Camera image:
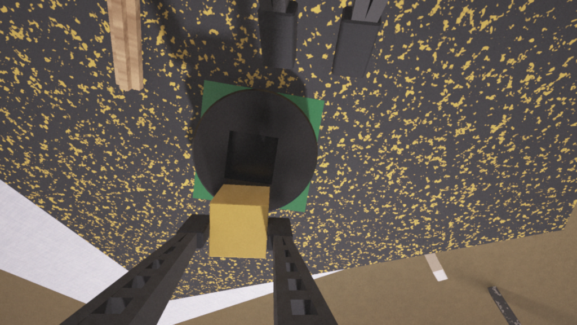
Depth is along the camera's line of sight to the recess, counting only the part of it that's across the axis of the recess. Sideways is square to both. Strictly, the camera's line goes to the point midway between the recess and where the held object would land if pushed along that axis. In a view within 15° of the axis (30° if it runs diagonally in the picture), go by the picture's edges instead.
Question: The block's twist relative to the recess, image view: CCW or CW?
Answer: CCW

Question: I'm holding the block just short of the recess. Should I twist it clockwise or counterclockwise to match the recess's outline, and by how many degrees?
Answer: Clockwise, 5 degrees.

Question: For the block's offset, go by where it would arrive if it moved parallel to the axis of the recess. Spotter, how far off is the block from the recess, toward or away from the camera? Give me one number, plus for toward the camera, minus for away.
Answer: -25.1 mm
